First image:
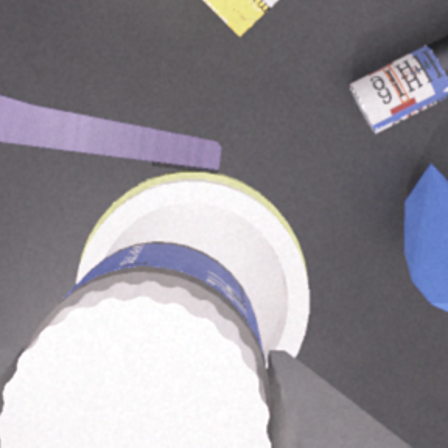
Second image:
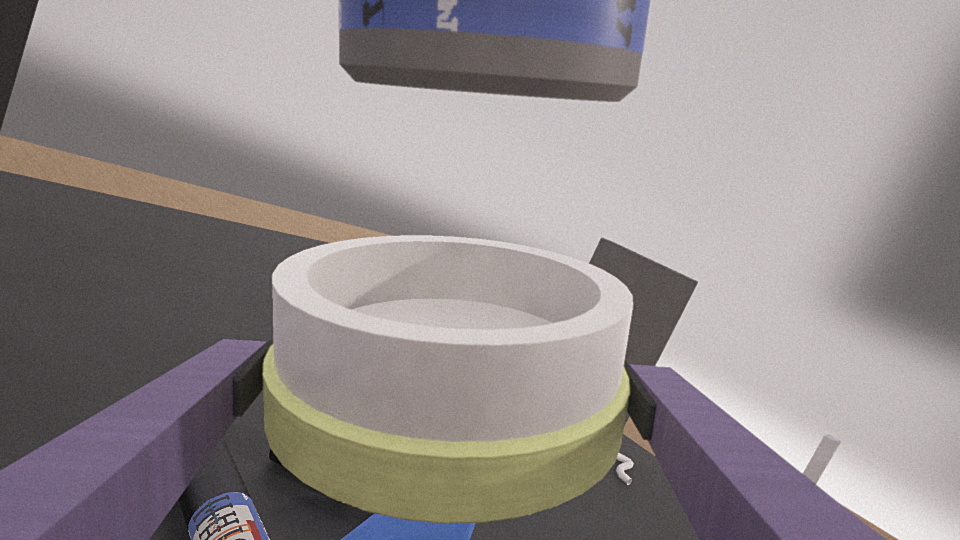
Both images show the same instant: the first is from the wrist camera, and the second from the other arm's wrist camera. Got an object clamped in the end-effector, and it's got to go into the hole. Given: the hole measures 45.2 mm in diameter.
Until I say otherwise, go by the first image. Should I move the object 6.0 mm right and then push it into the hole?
Yes. It's already straight, so go ahead.
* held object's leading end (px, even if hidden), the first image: (160, 339)
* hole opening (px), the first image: (191, 300)
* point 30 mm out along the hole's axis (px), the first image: (190, 333)
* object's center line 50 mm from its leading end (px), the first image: (133, 433)
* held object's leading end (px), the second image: (487, 91)
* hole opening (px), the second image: (455, 275)
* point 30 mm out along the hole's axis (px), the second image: (469, 75)
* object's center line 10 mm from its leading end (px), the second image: (493, 11)
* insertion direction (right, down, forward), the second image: [-0.08, 0.96, 0.28]
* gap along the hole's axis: 27.9 mm
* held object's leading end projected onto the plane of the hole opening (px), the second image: (472, 287)
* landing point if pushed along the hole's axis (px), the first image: (166, 307)
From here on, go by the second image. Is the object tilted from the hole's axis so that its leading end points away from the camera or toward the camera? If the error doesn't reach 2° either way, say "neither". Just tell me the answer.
neither
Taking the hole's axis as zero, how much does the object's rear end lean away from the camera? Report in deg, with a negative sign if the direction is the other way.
-1
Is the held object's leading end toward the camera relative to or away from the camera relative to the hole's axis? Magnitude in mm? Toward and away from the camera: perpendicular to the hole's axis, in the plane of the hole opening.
toward, 5.6 mm
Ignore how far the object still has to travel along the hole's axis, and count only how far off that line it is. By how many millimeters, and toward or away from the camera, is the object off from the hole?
5.6 mm toward the camera.
